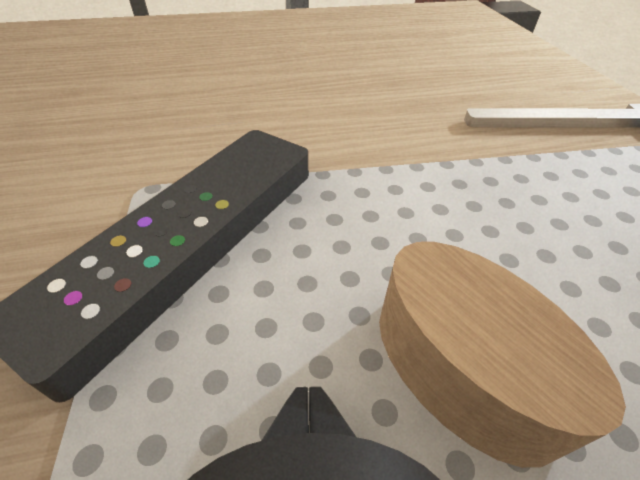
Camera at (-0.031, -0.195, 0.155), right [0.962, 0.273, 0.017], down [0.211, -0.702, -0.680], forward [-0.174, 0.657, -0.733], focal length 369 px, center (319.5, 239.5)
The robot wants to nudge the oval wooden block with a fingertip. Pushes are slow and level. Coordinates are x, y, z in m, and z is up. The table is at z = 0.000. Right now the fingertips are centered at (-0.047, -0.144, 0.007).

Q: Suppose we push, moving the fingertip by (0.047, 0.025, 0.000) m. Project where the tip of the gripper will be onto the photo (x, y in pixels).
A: (435, 366)

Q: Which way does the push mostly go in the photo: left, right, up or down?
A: right

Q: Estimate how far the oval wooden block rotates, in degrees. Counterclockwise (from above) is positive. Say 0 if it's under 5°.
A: 0

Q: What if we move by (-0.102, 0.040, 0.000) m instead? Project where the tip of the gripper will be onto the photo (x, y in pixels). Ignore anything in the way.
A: (139, 260)

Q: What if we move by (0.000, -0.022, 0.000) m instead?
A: (289, 455)
